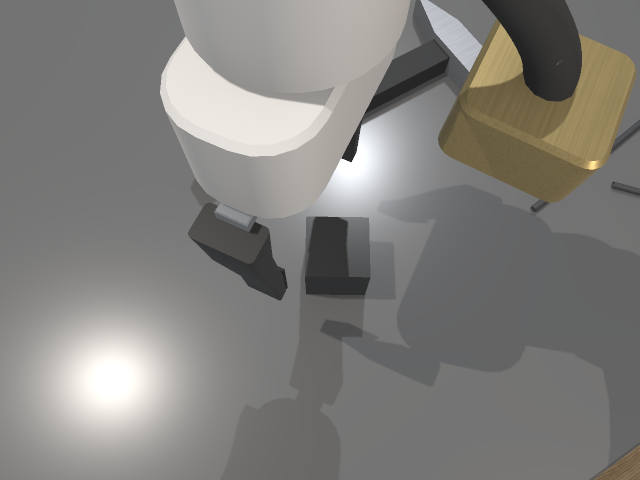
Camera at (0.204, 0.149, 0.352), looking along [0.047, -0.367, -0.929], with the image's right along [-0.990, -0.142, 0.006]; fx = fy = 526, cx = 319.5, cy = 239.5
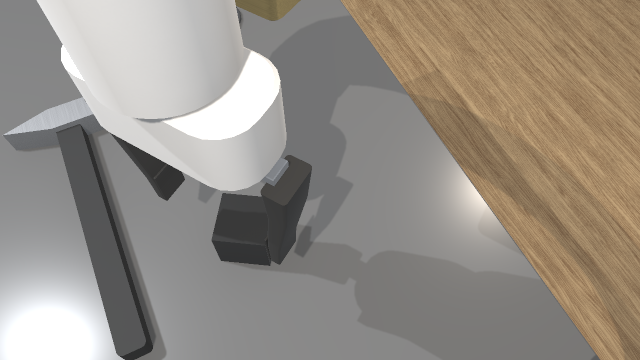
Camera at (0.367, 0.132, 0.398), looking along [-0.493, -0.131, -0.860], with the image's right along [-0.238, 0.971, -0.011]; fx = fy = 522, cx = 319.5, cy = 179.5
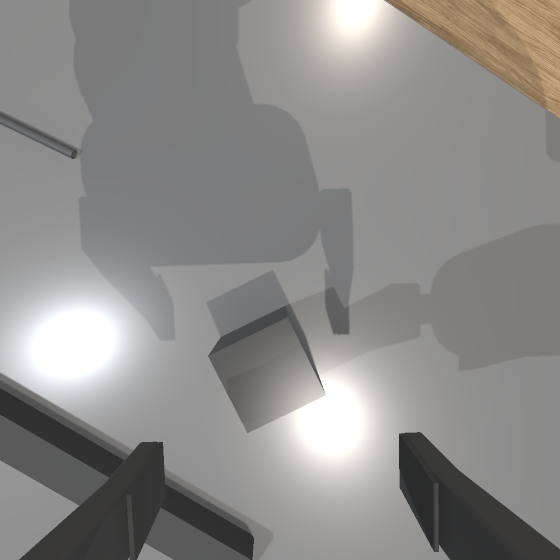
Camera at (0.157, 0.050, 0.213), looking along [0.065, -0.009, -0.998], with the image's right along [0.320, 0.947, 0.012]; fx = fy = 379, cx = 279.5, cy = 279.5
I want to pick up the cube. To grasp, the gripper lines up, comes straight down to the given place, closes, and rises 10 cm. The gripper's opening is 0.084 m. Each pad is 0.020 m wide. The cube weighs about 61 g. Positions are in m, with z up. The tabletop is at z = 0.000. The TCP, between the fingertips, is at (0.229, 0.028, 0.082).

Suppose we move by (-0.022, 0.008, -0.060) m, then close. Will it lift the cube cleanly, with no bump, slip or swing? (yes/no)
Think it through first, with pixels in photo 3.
Open fingertips: (198, 358) and (362, 352)
Their height above the table: 0.022 m
Way in: clear.
The fingers overlap it by 0.019 m from their tips.
Width at the pads: 0.048 m
Once gripped, the pads press on it about 5° from head-on.
Weight: about 61 g
Center of mass: (268, 363), 0.006 m horizontally from the middle of where it's gripped
The pads can hold that.
Answer: yes
